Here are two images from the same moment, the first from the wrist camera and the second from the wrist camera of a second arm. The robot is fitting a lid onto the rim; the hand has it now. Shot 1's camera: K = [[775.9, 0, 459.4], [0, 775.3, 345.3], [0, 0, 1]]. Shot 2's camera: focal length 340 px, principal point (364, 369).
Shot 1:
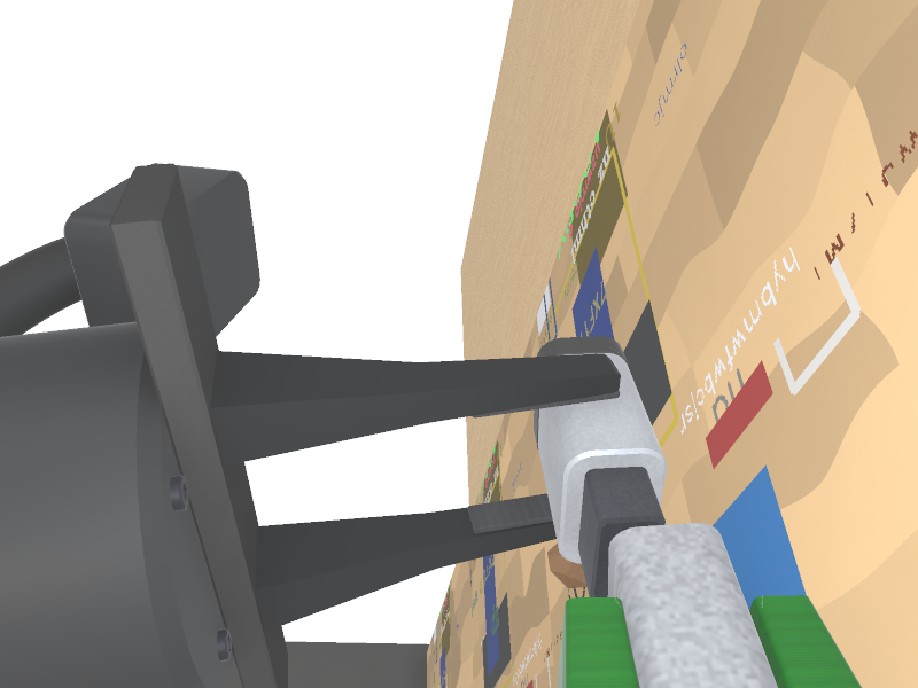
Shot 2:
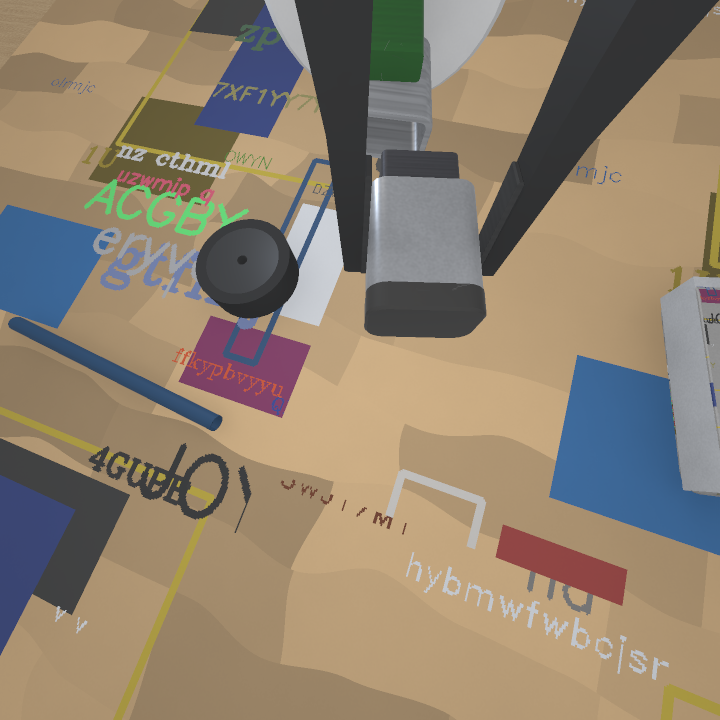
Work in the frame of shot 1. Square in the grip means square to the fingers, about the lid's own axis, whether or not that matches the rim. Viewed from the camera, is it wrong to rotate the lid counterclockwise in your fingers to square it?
Yes
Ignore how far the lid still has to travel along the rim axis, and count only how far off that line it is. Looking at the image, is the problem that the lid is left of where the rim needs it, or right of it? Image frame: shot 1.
It's right of it.
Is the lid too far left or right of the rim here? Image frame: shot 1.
right
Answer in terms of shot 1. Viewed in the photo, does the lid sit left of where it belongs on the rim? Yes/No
No
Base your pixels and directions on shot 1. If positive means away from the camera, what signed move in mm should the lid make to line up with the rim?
+7 mm
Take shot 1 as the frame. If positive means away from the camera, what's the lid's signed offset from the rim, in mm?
-7 mm
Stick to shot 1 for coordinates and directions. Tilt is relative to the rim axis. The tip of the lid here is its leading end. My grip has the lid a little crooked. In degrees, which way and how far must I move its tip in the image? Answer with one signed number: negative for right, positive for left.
3°
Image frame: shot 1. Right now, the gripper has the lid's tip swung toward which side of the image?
Right
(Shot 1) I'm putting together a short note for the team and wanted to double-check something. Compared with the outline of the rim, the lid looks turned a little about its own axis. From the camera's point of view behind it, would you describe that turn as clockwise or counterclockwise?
Counterclockwise
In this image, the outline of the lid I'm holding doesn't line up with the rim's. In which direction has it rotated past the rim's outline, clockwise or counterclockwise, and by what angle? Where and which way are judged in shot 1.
Counterclockwise, 4°.
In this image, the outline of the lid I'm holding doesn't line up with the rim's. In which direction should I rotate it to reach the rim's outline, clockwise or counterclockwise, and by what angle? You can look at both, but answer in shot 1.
Clockwise, 4°.
